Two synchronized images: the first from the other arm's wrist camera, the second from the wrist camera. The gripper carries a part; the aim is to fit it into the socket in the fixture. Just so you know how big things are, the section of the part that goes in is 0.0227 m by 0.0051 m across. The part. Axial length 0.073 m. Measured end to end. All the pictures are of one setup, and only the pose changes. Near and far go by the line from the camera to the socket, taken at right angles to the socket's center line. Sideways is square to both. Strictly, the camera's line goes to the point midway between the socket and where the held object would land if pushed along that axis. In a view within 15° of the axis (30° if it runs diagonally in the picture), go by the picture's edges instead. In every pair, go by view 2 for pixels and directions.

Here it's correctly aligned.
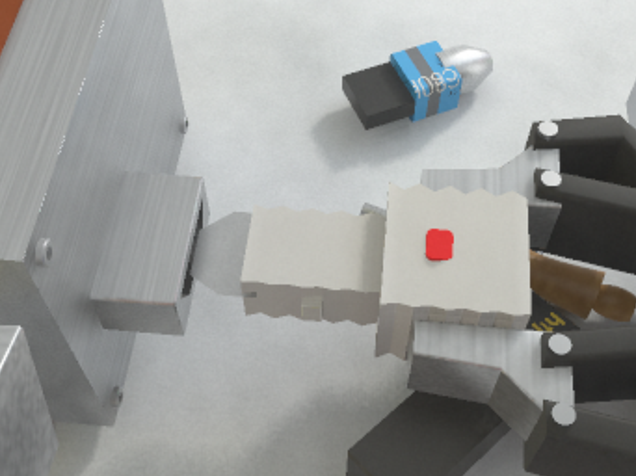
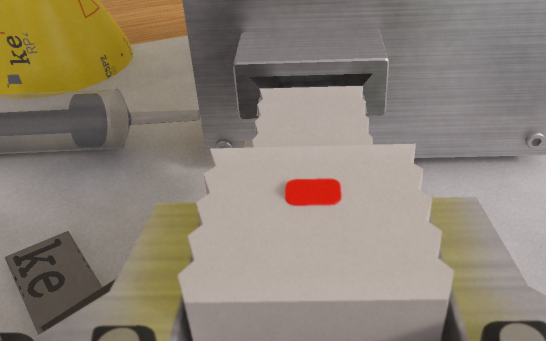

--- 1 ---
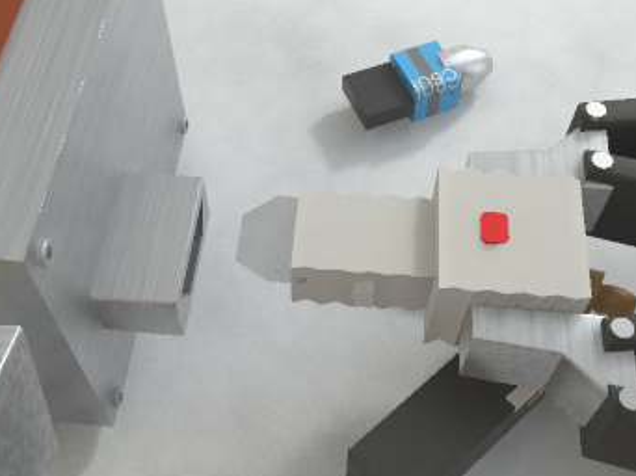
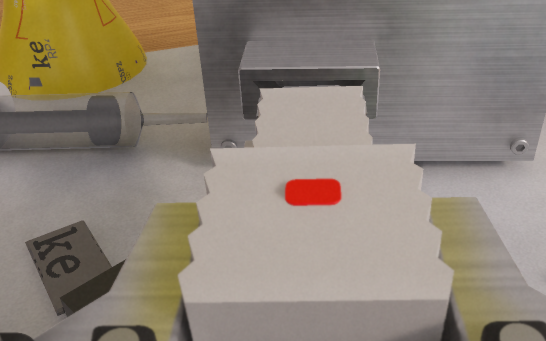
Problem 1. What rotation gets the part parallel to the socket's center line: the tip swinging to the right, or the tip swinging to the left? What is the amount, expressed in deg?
1.4 degrees right

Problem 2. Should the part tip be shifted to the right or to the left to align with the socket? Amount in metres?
0.0005 m left

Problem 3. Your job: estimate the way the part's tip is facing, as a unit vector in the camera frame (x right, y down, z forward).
[0.02, -0.59, 0.81]

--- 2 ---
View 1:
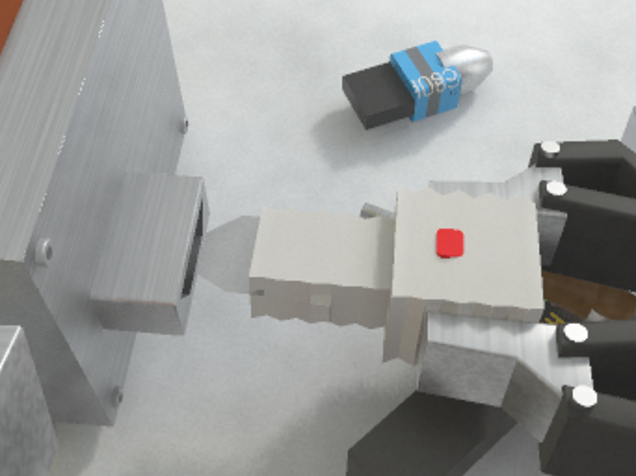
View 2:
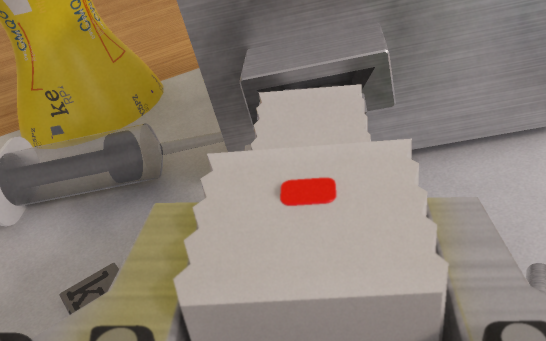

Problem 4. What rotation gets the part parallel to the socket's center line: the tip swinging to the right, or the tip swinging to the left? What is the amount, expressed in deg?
0.1 degrees right

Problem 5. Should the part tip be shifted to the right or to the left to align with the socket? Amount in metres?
0.0014 m right

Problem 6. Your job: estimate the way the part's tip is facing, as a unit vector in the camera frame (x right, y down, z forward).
[0.02, -0.58, 0.81]

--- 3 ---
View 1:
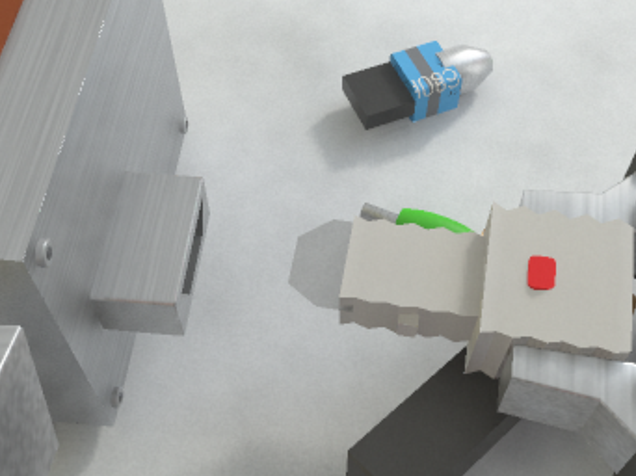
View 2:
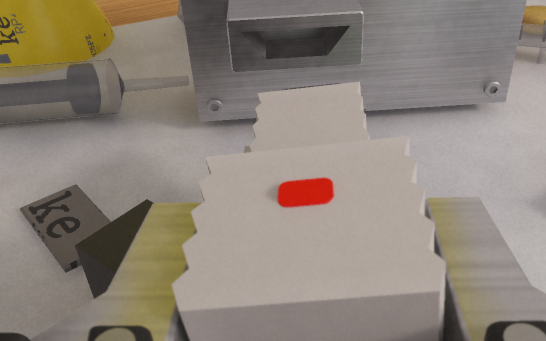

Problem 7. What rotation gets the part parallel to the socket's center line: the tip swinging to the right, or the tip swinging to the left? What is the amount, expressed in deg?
4.4 degrees left

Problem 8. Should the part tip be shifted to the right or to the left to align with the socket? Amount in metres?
0.0016 m left

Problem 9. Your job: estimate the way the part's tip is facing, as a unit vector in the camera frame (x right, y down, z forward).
[0.02, -0.59, 0.81]

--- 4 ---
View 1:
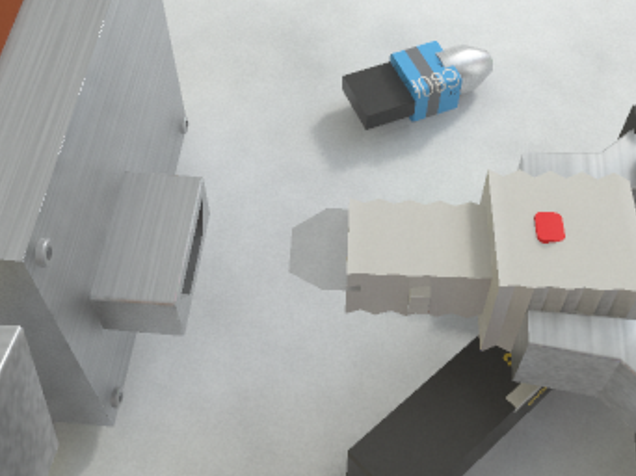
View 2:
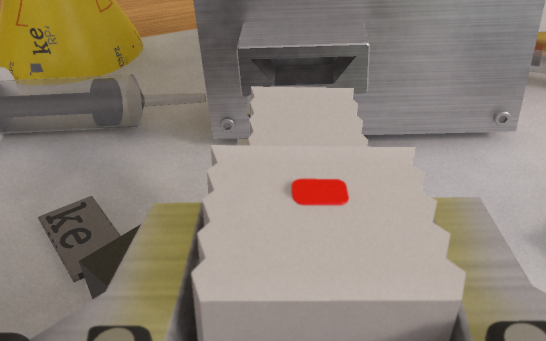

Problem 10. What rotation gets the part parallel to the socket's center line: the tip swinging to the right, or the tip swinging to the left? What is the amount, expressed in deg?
3.2 degrees right

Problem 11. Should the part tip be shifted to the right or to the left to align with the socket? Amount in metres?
0.0012 m right

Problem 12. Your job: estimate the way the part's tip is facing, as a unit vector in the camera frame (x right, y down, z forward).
[-0.04, -0.59, 0.81]

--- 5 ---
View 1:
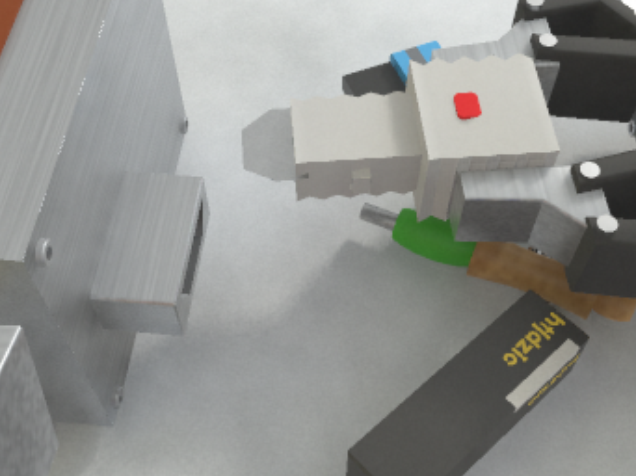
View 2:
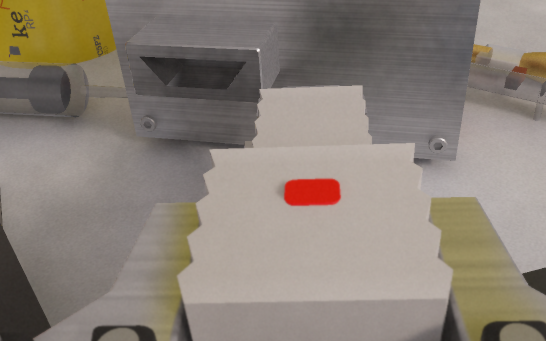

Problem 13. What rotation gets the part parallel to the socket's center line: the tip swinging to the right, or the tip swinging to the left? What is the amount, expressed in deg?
9.2 degrees right

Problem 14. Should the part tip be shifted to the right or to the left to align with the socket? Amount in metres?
0.0258 m left

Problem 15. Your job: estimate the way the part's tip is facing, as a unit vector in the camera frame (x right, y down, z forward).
[0.02, -0.59, 0.81]
